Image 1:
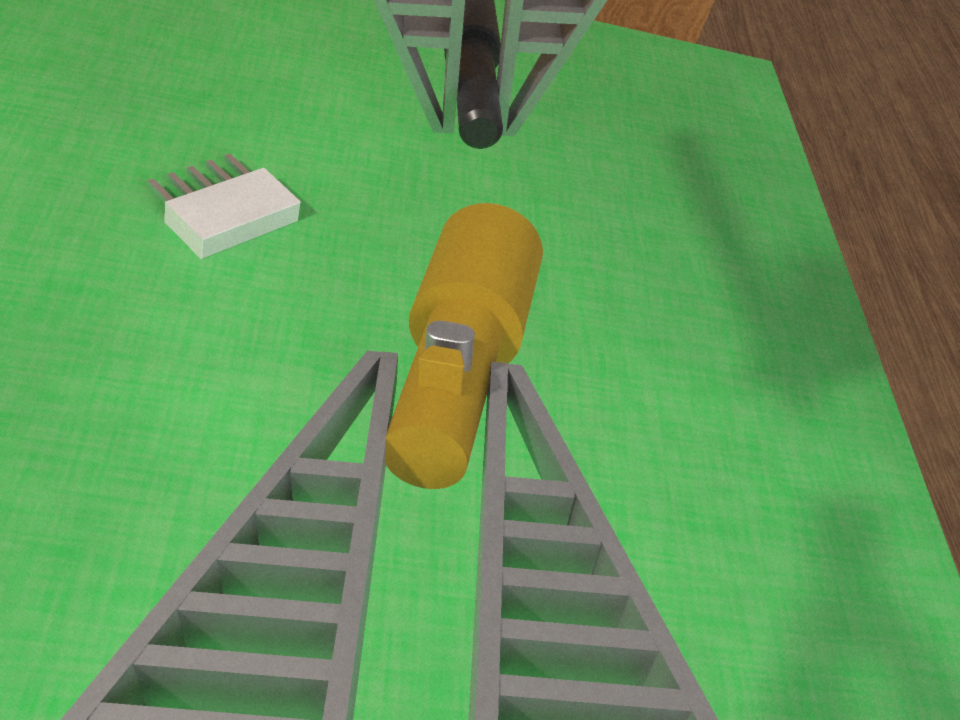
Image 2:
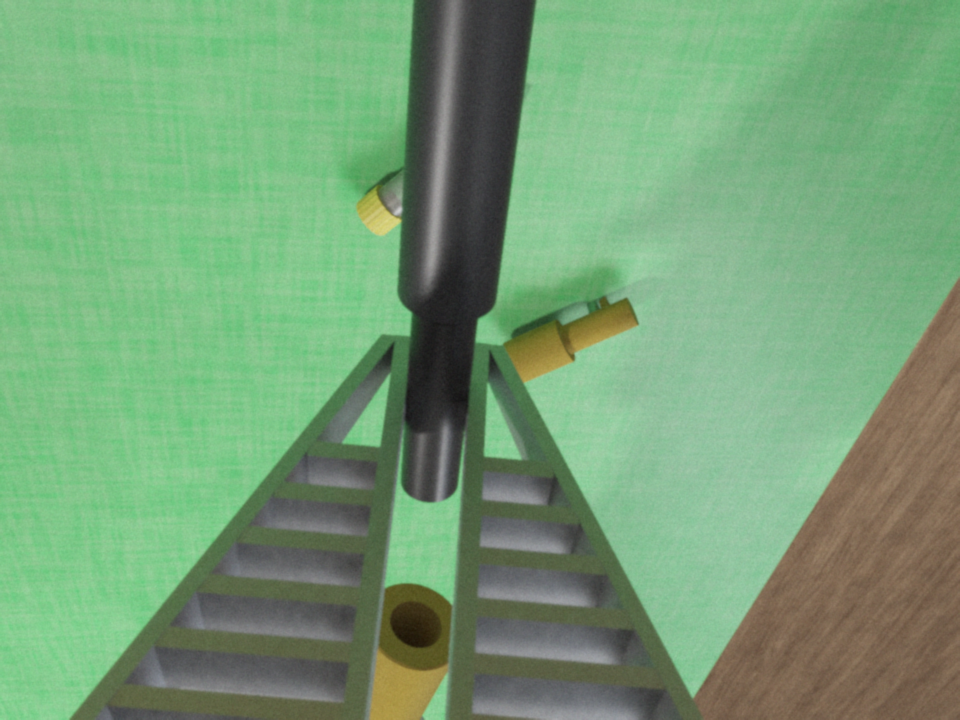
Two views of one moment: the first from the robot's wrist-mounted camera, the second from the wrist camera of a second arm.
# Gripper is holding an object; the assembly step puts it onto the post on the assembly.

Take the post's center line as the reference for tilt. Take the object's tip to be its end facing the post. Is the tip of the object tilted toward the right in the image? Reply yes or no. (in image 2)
yes
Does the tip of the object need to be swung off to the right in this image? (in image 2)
No.
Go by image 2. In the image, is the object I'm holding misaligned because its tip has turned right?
Yes
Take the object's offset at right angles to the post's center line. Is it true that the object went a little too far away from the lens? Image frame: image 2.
Yes
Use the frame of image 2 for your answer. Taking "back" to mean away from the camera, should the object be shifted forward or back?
forward
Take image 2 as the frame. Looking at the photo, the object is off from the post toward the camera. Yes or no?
No
